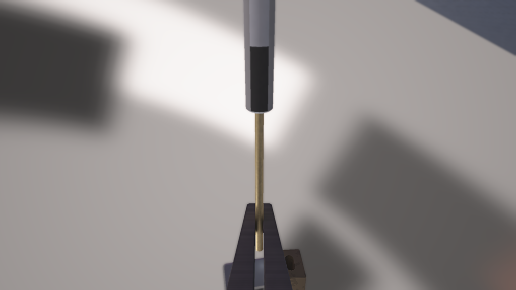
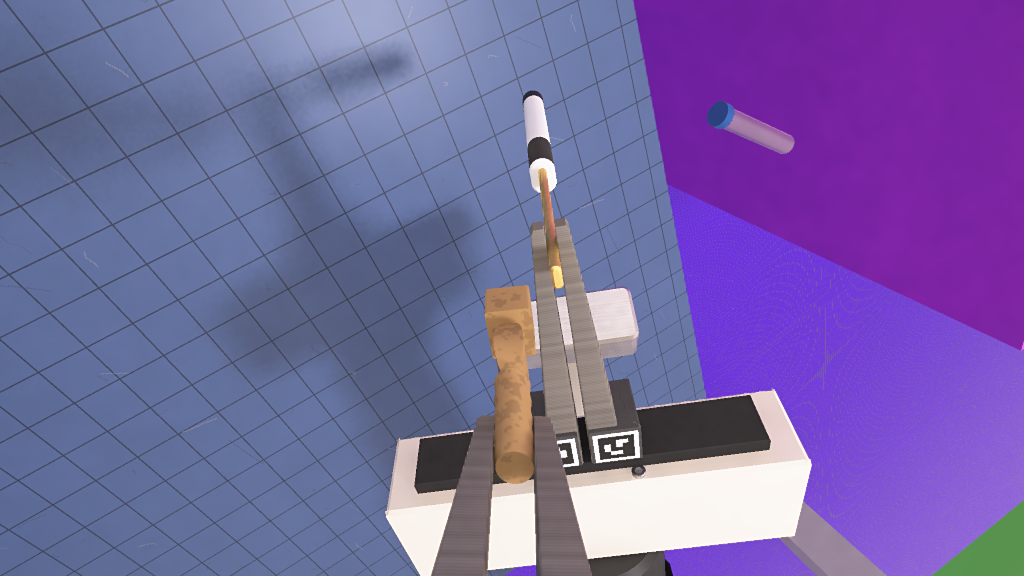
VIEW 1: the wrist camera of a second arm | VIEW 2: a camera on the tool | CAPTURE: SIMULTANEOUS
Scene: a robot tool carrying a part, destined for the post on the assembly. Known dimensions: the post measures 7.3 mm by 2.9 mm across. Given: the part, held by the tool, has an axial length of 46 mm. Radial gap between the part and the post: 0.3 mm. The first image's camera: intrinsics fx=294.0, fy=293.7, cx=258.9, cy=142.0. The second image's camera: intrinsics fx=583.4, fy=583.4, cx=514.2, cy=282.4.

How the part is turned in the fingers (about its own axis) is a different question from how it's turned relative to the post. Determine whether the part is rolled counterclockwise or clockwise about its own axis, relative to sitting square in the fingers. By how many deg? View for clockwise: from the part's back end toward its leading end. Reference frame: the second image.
counterclockwise, 7°
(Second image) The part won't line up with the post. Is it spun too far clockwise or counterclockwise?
It's spun 4° too far clockwise.
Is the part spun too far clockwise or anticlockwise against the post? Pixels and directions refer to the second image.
clockwise
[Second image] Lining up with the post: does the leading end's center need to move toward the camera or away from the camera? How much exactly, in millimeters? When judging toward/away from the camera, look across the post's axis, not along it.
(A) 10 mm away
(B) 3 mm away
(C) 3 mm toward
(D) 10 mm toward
C
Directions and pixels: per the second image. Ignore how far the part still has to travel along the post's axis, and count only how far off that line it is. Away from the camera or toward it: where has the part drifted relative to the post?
Away from it
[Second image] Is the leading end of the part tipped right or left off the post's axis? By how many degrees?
0°
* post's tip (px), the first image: [259, 245]
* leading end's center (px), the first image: [290, 262]
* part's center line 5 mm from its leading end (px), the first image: [289, 271]
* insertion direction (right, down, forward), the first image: [0.00, -0.90, -0.44]
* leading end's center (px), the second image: [510, 310]
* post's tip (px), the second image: [557, 279]
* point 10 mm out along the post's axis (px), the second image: [560, 303]
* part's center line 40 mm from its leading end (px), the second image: [514, 443]
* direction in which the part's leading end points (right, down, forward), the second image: [-0.02, -0.61, 0.79]
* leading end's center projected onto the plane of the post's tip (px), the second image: [509, 292]
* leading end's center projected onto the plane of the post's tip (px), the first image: [290, 249]
